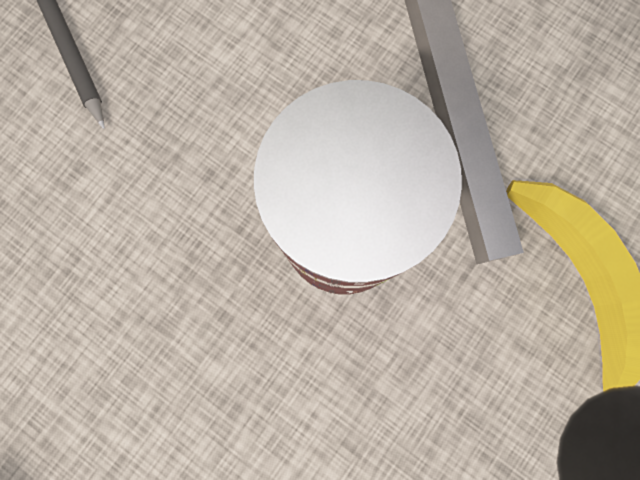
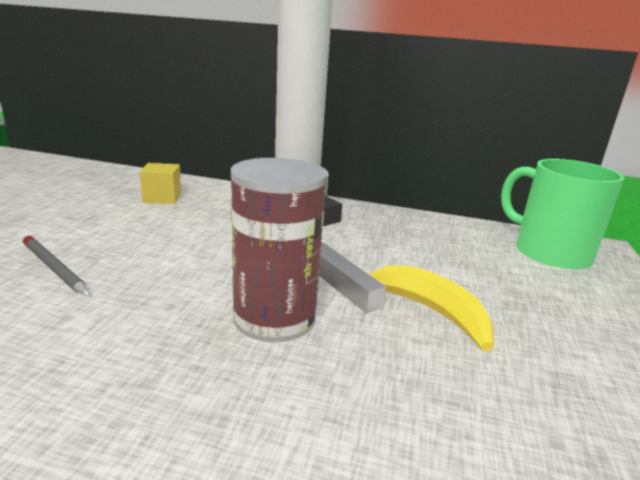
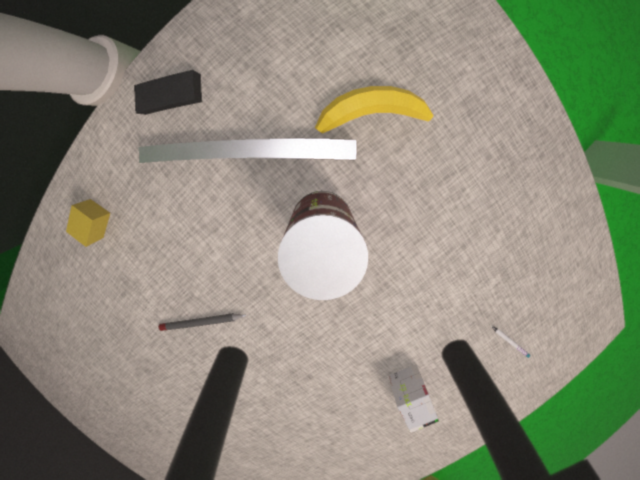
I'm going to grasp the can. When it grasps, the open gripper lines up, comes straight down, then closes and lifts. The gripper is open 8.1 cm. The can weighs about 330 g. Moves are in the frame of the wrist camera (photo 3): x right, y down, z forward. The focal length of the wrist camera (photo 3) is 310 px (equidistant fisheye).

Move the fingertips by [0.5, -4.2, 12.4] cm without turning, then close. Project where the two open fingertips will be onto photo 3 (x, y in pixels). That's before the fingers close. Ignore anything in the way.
[289, 247] and [390, 246]

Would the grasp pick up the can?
No

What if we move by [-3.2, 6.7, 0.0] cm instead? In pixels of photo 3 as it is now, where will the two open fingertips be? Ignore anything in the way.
[199, 467] and [360, 475]

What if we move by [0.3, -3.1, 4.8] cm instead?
[272, 272] and [417, 270]

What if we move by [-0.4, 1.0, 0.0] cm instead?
[241, 378] and [430, 373]

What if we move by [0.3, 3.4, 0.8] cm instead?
[264, 416] and [433, 409]

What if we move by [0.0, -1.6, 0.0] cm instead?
[246, 320] and [443, 315]

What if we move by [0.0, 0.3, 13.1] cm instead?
[284, 302] and [382, 301]

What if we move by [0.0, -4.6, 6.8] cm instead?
[272, 244] and [403, 242]
